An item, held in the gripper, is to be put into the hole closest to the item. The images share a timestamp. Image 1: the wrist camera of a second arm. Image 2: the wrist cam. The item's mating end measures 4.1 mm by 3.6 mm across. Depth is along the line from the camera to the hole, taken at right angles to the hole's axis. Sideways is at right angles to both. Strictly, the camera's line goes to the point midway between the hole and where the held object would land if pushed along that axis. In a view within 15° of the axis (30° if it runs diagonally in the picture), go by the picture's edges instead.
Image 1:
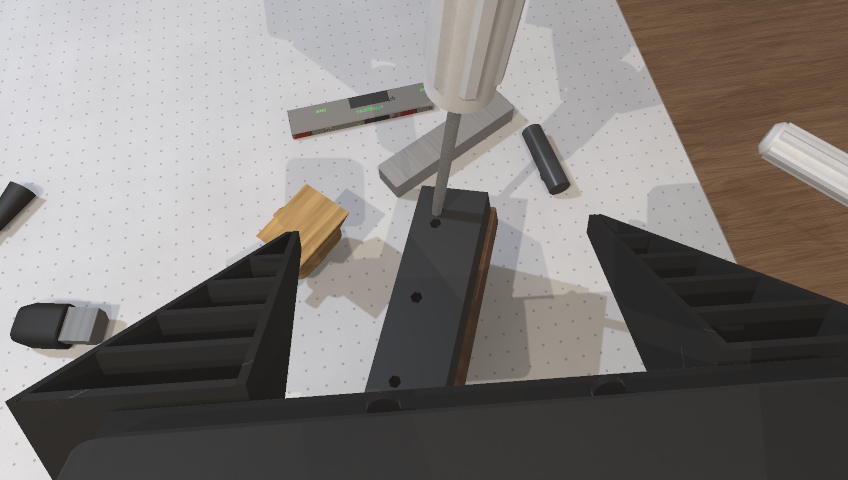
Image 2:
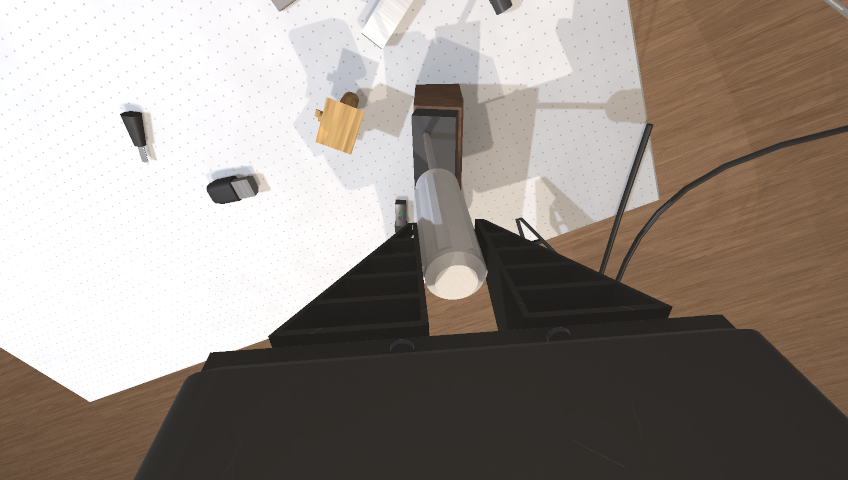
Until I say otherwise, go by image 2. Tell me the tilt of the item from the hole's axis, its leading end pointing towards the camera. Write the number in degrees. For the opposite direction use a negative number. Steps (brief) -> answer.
Leading end at (426, 135)
50 mm back along its center line: (432, 168)
If it were straight, that would be at (407, 170)
The difference has a component of 12.1 px closer to the camera
At about 1.76 px/mm, that's 12.1 / 1.76 = 6.9 mm
Its rear end leans asin(6.9 / 50) = 8° that way, so its leading end points farther from the camera
=> -8
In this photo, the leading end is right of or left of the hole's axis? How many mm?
2.7 mm left
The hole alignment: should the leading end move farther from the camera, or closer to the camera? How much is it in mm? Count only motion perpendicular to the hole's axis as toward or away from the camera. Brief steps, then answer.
Image 2: leading end at (426, 135), hole at (427, 142)
Image 1: leading end at (436, 212), hole at (435, 223)
Let g be the gap along the axis, d the offset away from image 2's camera, and s the offset to the right in image 2
s ≈ -2.7 mm
In image 2 it looks -3.3 mm out along the axis: 0.41 g + 0.91 d + 0.01 s = -3.3
In image 1 it looks 4.0 mm out along the axis: 0.51 g - 0.47 d - 0.72 s = 4.0
Solving: g = 0.5 mm, d = -3.8 mm
=> 3.8 mm farther
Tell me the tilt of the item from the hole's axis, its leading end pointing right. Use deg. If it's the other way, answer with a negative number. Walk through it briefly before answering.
Leading end at (426, 135)
50 mm back along its center line: (432, 168)
If it were straight, that would be at (407, 170)
The difference has a component of 21.5 px right
At about 1.99 px/mm, that's 21.5 / 1.99 = 10.8 mm
Its rear end leans asin(10.8 / 50) = 12° that way, so its leading end points left
=> -12
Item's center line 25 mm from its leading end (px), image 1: (442, 177)
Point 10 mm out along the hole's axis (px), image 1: (430, 210)
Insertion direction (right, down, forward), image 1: [0.18, 0.46, 0.87]
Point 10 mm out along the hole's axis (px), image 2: (424, 148)
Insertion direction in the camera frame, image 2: [0.17, -0.55, 0.81]
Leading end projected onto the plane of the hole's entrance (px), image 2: (426, 134)
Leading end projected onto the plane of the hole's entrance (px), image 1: (436, 212)
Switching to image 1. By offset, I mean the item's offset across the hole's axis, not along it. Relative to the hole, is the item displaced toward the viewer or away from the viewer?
Away from the viewer
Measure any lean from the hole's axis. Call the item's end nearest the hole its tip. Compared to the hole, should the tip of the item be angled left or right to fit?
Right.
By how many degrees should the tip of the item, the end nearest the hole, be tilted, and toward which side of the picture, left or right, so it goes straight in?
14° to the right
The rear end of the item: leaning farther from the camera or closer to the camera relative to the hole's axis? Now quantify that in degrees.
6 degrees closer
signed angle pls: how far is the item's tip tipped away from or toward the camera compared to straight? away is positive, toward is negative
+6°
